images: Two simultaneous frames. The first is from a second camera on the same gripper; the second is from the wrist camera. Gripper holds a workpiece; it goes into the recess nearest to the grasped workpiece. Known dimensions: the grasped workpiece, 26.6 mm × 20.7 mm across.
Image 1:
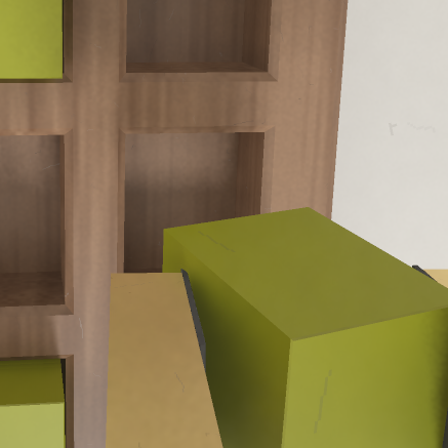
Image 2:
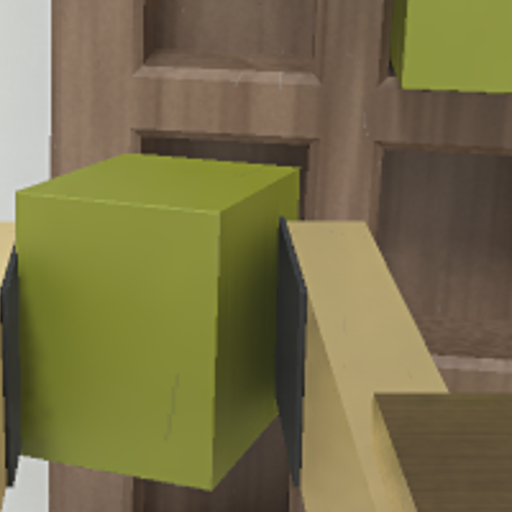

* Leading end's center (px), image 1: (232, 311)
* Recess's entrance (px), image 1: (194, 221)
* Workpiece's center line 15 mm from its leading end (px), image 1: (298, 371)
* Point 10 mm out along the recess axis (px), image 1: (208, 241)
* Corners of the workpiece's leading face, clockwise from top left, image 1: (163, 228), (307, 206), (292, 382), (157, 415)
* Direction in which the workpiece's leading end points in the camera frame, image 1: [-0.36, -0.29, 0.88]
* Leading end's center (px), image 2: (208, 274)
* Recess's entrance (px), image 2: (219, 245)
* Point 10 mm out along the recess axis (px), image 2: (214, 269)
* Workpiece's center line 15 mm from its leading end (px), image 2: (160, 306)
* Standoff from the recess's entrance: 25.1 mm
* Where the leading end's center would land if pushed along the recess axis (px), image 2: (222, 213)
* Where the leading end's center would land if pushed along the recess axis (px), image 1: (192, 247)

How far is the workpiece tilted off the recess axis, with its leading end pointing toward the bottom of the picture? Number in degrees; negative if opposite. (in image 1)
-5

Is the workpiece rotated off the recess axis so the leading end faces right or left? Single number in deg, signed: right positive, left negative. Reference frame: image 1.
-15

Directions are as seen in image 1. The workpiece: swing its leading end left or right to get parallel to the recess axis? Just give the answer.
Right

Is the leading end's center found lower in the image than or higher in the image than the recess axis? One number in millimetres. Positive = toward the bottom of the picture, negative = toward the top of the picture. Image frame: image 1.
4.5

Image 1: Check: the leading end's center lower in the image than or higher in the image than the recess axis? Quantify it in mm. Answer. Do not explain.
4.5 mm lower

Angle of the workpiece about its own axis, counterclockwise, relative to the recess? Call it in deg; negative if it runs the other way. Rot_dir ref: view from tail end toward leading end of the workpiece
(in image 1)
1
